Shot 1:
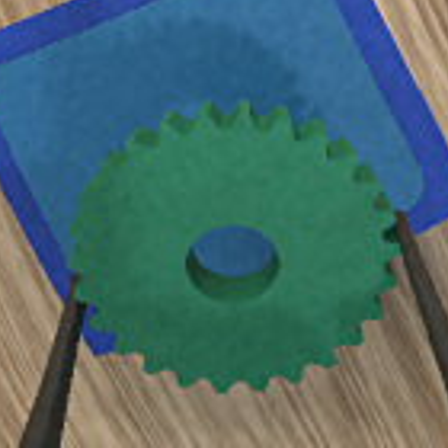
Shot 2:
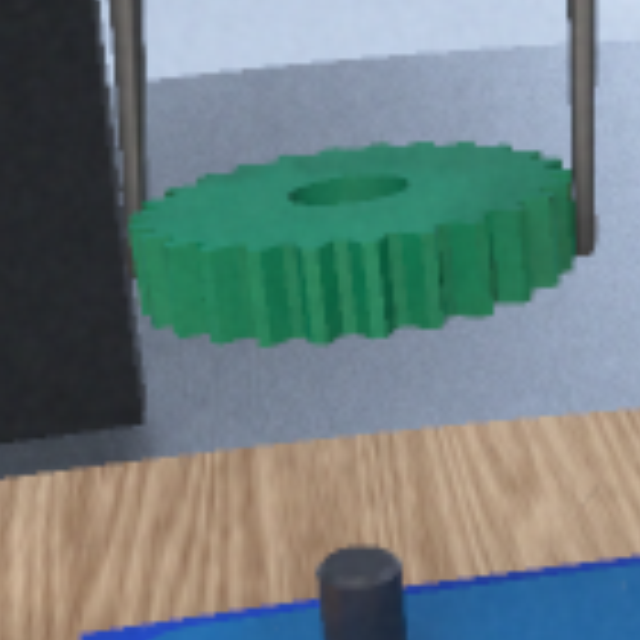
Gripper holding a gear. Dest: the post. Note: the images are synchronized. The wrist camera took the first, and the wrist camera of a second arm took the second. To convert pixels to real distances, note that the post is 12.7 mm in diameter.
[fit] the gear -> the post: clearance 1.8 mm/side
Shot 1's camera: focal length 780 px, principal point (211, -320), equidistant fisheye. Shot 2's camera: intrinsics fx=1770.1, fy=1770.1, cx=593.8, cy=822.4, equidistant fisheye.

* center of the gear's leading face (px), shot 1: (233, 240)
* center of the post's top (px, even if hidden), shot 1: (258, 176)
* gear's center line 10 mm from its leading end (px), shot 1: (232, 260)
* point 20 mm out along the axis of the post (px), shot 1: (255, 201)
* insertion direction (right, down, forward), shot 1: [0.08, 0.33, 0.94]
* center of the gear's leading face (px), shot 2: (357, 275)
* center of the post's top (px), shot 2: (358, 561)
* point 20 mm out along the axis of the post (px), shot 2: (346, 436)
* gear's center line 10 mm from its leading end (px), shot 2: (350, 204)
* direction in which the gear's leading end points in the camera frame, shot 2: [0.05, 0.83, 0.56]
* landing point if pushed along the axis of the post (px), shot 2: (380, 561)
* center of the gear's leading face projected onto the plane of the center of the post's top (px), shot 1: (244, 177)

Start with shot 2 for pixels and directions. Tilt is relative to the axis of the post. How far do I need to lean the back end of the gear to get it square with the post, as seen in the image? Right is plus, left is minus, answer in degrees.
2°

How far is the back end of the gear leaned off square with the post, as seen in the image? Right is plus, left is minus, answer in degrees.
-2°

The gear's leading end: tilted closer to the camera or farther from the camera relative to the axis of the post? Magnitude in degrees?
closer, 2°

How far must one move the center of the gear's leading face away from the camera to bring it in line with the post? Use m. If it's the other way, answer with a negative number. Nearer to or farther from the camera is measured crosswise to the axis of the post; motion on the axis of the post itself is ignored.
0.0007
